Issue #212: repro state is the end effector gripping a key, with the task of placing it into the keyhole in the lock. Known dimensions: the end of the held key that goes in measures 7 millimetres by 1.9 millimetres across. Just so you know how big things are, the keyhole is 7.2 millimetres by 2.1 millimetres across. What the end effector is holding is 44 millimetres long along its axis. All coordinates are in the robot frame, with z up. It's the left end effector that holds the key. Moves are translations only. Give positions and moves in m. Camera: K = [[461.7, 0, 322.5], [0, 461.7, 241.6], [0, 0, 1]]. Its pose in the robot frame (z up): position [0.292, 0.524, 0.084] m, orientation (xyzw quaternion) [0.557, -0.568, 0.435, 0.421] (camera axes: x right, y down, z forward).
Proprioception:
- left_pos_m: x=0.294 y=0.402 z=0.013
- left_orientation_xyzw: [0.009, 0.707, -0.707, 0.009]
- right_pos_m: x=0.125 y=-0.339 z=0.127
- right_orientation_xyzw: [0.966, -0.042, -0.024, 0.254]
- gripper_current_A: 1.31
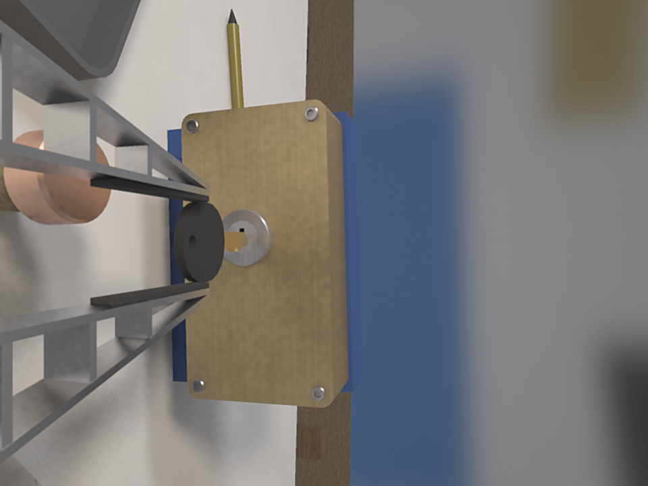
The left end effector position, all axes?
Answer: x=0.294 y=0.402 z=0.013
